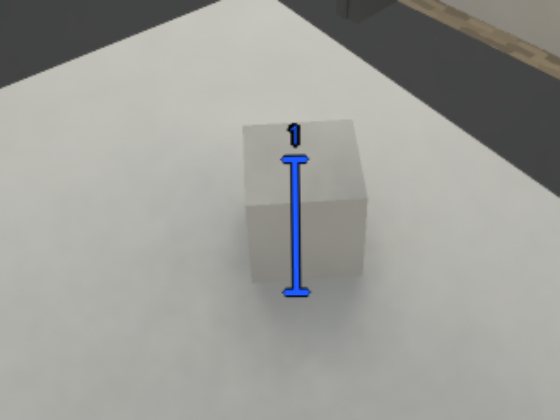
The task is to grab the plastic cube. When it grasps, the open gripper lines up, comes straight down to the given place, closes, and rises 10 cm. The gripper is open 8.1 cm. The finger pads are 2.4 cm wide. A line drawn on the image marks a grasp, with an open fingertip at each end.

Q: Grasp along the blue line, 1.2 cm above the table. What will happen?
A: It's held firmly, and lifts cleanly.
